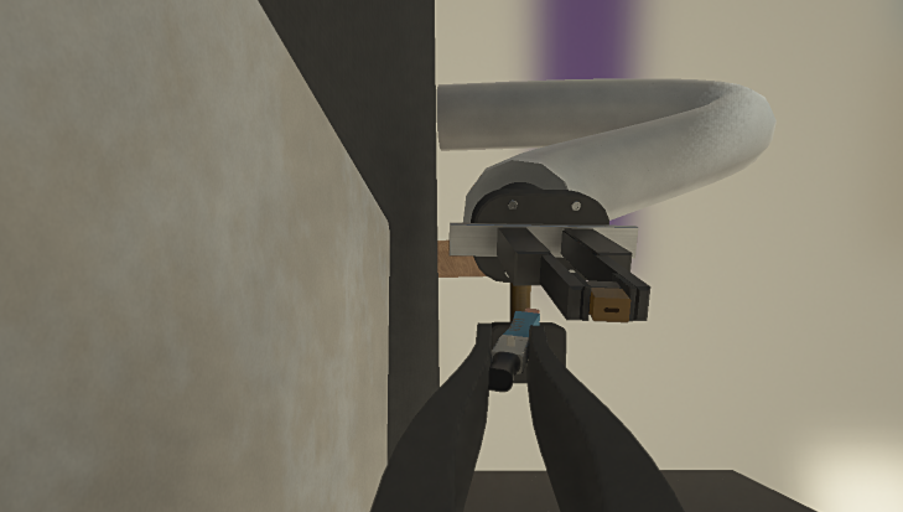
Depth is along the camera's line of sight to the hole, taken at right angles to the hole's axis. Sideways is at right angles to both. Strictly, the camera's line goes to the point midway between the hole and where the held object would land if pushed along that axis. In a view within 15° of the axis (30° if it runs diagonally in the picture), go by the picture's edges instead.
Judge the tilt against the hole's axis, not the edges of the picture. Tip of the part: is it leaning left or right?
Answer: Right.
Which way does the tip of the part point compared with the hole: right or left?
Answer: Right
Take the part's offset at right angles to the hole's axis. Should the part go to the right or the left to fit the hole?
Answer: It should go to the right.
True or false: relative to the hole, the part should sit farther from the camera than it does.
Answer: True
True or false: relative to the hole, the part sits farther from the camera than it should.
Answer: False
